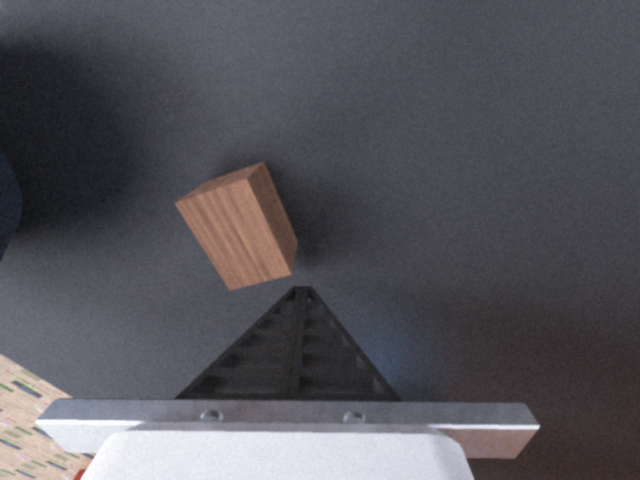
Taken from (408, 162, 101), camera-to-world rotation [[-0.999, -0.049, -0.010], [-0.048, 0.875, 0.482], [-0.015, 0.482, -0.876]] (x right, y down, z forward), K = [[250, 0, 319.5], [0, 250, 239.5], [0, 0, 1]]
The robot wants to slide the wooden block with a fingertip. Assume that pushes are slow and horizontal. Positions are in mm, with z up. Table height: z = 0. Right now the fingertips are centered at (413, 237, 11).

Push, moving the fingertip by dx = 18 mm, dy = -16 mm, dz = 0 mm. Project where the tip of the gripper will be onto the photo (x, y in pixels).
(260, 258)

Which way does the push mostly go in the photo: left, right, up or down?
left

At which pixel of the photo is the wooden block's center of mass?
(247, 225)

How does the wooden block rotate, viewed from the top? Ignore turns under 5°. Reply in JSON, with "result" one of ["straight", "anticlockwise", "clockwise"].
{"result": "clockwise"}

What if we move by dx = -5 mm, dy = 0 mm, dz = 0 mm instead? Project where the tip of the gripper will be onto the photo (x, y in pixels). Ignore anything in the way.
(313, 290)

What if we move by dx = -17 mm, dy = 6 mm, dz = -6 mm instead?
(337, 292)
